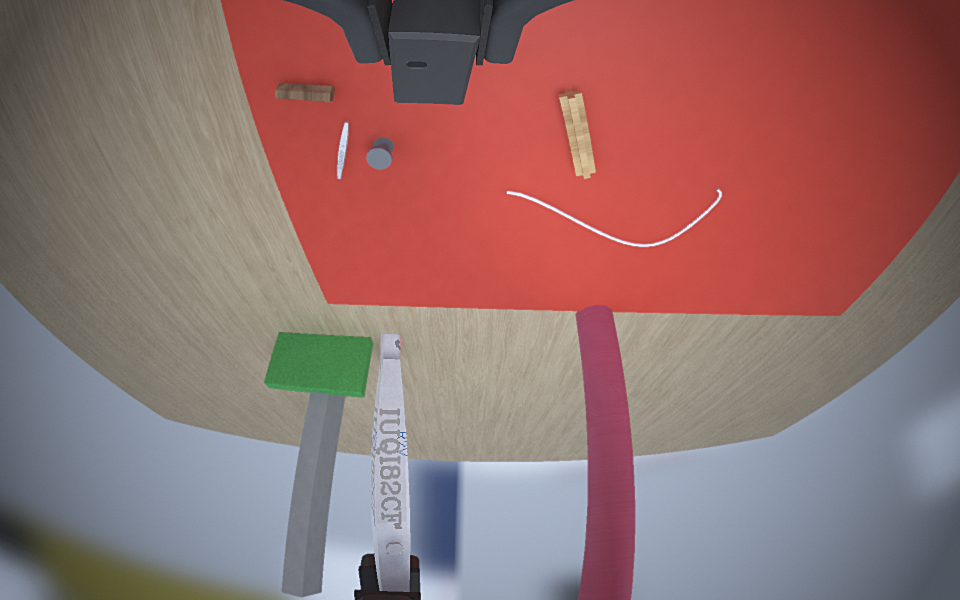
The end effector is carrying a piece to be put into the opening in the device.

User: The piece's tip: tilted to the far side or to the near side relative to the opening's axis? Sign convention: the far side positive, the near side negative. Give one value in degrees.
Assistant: 7.2

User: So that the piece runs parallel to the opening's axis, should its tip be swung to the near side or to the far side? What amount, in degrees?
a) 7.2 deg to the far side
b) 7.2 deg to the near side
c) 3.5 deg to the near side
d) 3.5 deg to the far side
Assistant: b

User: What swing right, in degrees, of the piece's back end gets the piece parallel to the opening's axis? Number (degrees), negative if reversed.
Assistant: 2.7

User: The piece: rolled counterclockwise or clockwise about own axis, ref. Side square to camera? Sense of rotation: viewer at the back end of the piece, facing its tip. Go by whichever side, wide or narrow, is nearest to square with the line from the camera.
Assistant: Clockwise

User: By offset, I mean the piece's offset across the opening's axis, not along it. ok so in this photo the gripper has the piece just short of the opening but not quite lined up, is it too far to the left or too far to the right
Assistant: too far to the left

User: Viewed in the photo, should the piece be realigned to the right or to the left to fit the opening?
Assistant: Right

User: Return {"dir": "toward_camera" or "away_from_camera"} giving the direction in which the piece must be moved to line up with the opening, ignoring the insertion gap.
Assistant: {"dir": "toward_camera"}
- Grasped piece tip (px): (391, 334)
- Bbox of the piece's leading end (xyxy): [381, 333, 401, 334]
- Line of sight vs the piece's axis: 86.6 deg
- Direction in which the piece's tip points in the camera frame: [0.02, -0.99, 0.16]
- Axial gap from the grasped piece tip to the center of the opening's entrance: 67.0 mm
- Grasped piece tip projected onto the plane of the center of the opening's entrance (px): (403, 66)
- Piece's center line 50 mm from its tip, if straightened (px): (400, 532)
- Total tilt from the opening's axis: 7.7 deg
